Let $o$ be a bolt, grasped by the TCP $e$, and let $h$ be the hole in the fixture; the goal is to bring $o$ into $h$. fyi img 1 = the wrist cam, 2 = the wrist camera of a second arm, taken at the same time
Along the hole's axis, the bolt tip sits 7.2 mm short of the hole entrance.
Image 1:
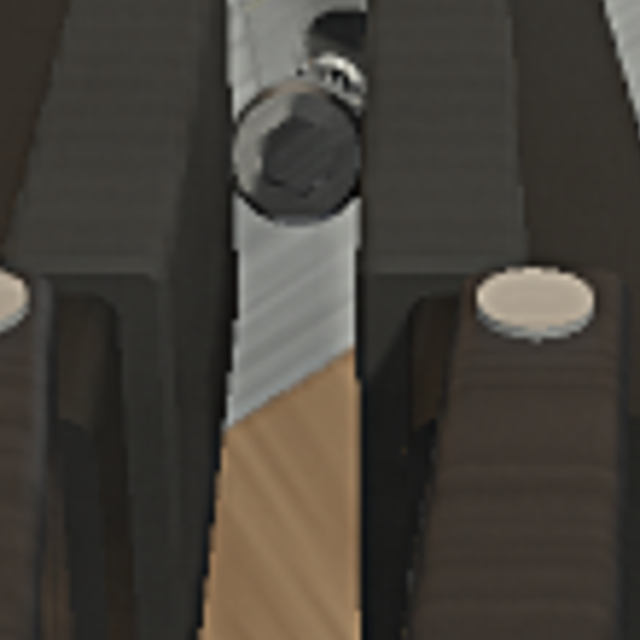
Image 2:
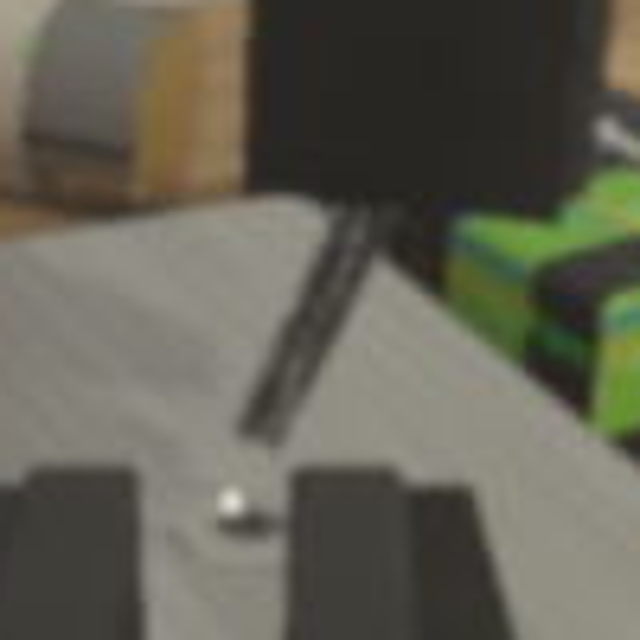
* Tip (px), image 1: [328, 92]
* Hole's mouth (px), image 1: [345, 50]
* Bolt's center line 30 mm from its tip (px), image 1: [303, 142]
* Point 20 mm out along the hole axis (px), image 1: [337, 187]
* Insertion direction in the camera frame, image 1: [0.00, -0.47, 0.88]
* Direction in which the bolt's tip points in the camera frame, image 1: [0.01, -0.13, 0.99]
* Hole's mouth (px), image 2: [247, 517]
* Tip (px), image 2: [255, 437]
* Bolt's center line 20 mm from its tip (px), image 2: [355, 235]
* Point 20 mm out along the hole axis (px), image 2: [256, 300]
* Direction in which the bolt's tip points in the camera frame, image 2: [-0.40, 0.72, 0.56]
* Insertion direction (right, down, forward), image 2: [-0.05, 0.81, 0.58]
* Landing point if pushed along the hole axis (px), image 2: [252, 512]
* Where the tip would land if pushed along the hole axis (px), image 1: [331, 46]
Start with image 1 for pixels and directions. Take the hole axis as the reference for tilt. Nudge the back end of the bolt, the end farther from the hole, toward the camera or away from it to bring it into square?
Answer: Away from it
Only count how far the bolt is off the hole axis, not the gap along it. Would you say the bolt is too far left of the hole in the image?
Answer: Yes
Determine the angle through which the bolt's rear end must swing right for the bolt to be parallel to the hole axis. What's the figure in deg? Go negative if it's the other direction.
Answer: 2.1
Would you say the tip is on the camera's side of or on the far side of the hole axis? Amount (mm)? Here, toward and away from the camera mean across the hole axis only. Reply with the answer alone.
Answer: Camera's side, 0.2 mm
